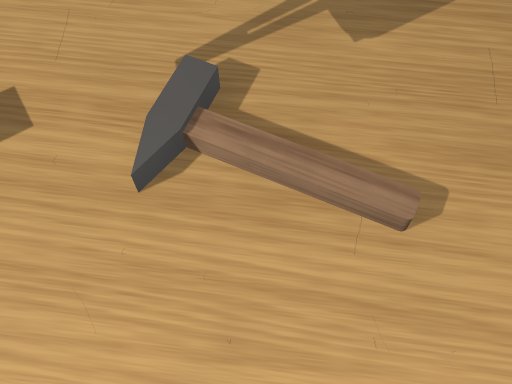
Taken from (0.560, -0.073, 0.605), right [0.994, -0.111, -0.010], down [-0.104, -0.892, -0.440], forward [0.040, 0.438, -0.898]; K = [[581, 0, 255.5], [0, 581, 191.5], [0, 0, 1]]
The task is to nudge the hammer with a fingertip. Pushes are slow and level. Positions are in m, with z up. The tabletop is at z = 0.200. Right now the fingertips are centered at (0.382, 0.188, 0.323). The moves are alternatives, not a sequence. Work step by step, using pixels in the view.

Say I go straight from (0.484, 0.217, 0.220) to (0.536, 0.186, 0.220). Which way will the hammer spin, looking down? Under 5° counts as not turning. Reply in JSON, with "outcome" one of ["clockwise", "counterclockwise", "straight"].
Center of mass: (188, 119)
Path: (127, 91) to (194, 117)
The line of the push goes through the center of mass.
That leaves almost no lever to turn it.
Answer: {"outcome": "straight"}

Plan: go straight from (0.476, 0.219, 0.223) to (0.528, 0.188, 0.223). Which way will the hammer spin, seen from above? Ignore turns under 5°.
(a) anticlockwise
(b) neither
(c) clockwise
Center of mass: (188, 119)
Path: (116, 88) to (183, 114)
Looking along the push, its line passes 0.002 m right of the center of mass.
That leaves almost no lever to turn it.
Answer: b

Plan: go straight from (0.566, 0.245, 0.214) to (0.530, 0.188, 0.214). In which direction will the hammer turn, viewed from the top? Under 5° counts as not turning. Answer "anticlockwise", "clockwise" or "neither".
Center of mass: (188, 119)
Path: (225, 59) to (187, 120)
The line of the push goes through the center of mass.
That leaves almost no lever to turn it.
Answer: neither

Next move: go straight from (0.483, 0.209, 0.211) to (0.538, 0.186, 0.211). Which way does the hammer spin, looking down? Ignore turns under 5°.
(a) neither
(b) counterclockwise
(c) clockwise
Center of mass: (188, 119)
Path: (129, 107) to (197, 123)
The line of the push goes through the center of mass.
That leaves almost no lever to turn it.
Answer: a

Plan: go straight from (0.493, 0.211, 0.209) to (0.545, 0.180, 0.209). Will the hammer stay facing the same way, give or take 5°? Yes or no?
Center of mass: (188, 119)
Path: (142, 104) to (207, 130)
The line of the push goes through the center of mass.
That leaves almost no lever to turn it.
Answer: Yes

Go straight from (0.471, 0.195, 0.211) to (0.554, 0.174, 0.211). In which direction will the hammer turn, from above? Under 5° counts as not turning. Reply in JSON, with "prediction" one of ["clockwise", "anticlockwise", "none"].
Center of mass: (188, 119)
Path: (113, 121) to (219, 133)
Looking along the push, its line passes 0.008 m right of the center of mass.
Pushing on the right turns it counterclockwise.
Answer: {"prediction": "anticlockwise"}
